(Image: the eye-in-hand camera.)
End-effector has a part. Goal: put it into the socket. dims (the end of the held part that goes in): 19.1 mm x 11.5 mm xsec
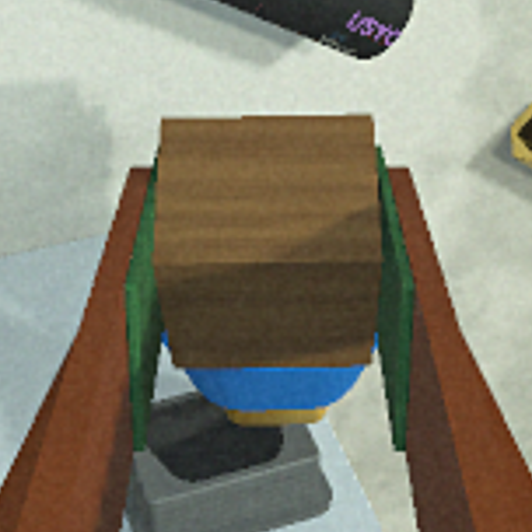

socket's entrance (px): (216, 433)
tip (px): (276, 388)
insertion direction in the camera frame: [0.00, 0.79, 0.61]
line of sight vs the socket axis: 38 deg
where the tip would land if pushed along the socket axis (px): (275, 421)
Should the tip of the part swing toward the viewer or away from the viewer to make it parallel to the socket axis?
toward
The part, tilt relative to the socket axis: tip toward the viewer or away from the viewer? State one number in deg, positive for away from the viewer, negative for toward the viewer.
15
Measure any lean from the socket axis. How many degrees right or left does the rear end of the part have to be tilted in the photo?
2° right.
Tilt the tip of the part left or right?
Left
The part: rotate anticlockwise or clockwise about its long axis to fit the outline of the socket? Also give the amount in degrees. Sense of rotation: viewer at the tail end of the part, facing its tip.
anticlockwise, 20 deg
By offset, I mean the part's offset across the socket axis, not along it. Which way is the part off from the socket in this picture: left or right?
right
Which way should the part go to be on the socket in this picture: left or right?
left
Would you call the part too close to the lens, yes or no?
No
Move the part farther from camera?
No
